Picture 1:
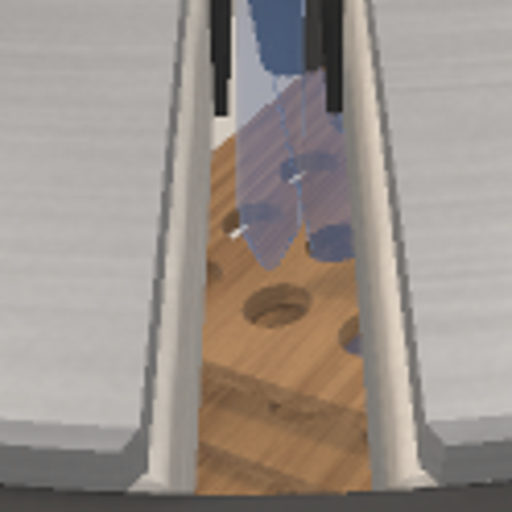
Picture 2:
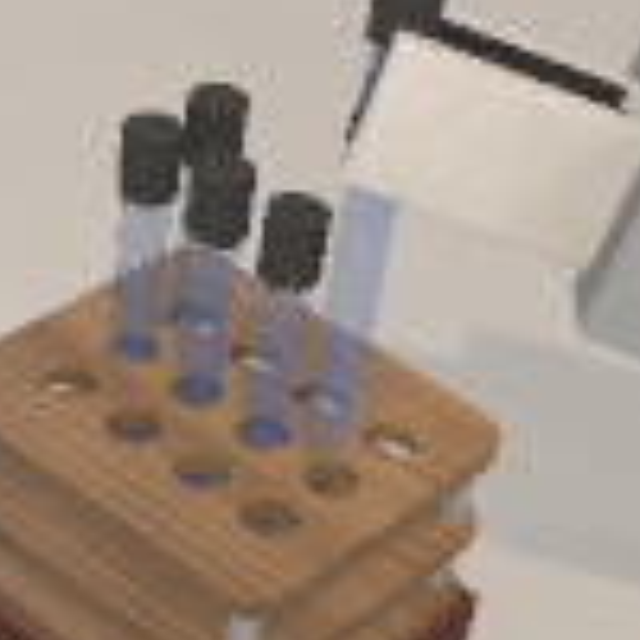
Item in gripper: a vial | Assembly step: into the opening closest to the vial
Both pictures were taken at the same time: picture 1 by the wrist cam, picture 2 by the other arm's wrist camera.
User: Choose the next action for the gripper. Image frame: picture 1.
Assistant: Swing the vial's rear end 11° left, pivoting on its bottom. Move the vial 2 mm to the near side. Then slide it straight in.
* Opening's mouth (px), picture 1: (277, 305)
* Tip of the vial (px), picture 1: (269, 266)
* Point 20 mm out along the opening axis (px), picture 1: (248, 189)
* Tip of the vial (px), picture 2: (322, 452)
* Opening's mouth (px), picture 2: (331, 479)
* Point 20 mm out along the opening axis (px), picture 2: (351, 380)
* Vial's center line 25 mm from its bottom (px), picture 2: (349, 308)
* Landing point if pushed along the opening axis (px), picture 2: (317, 477)
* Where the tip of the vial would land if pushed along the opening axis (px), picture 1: (276, 295)
